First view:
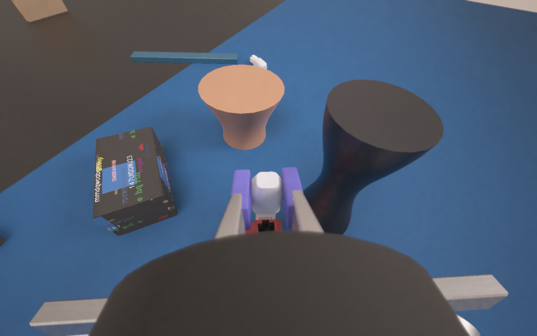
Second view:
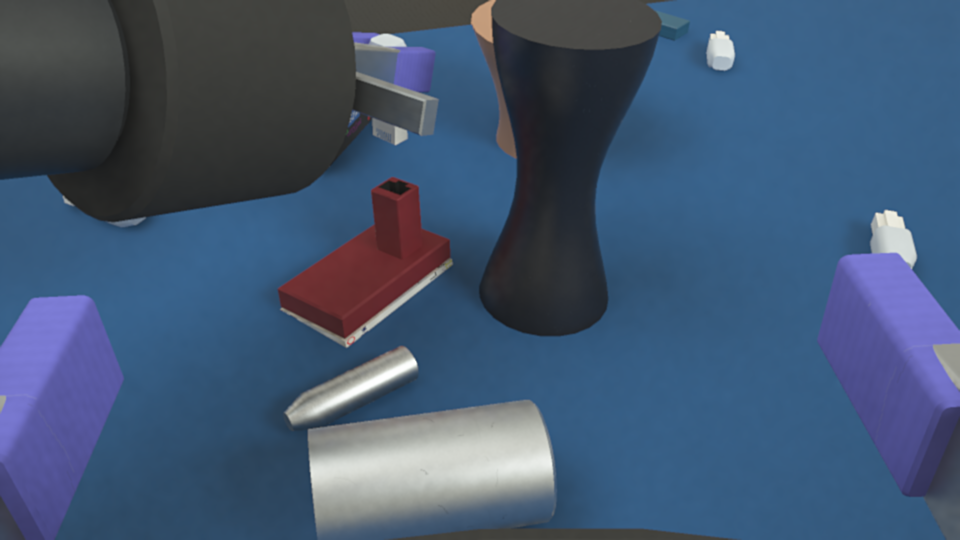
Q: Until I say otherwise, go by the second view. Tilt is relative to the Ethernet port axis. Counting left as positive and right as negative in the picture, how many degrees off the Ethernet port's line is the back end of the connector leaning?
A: -2.9°
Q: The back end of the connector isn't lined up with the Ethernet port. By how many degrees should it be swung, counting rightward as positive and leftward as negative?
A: -2.9°
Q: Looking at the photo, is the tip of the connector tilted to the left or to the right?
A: To the left.
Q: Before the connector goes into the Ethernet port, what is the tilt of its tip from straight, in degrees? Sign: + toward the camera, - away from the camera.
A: -2.7°
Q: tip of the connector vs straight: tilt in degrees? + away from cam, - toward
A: +2.7°
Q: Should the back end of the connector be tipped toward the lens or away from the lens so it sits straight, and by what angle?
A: Away from the lens, 2.7°
